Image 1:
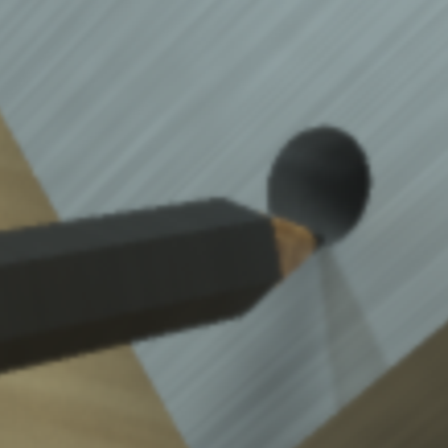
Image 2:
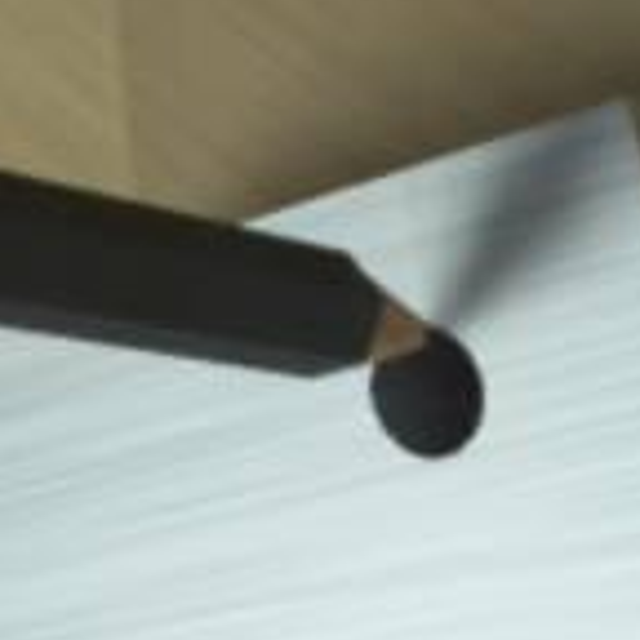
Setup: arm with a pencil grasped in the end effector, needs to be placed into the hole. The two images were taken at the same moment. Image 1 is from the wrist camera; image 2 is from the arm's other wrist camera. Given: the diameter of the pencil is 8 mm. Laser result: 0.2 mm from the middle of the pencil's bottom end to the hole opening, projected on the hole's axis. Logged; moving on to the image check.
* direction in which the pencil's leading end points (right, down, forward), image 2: [0.67, 0.20, 0.72]
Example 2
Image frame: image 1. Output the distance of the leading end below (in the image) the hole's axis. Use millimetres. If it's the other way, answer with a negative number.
3
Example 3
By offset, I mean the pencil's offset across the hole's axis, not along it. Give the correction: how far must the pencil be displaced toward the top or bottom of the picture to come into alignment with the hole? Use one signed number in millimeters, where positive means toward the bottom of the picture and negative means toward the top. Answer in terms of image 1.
-3 mm
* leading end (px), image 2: (434, 336)
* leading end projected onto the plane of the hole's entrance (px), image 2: (436, 335)
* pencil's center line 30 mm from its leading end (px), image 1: (74, 287)
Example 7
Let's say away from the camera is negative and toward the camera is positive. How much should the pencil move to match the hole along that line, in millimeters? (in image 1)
-1 mm
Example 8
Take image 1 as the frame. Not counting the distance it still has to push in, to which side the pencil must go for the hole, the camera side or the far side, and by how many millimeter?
To the far side, 1 mm.
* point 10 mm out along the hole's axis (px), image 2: (337, 411)
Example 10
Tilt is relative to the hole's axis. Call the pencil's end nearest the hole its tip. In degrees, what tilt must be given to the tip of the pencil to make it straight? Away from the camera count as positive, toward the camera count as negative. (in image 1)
-6°
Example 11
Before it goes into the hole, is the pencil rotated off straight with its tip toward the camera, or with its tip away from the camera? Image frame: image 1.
It's rotated with its tip away from the camera.
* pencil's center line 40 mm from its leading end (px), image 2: (24, 253)
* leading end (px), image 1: (319, 240)
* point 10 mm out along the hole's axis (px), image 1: (234, 170)
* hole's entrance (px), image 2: (426, 391)
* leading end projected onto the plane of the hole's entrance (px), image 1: (321, 240)
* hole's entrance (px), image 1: (317, 187)
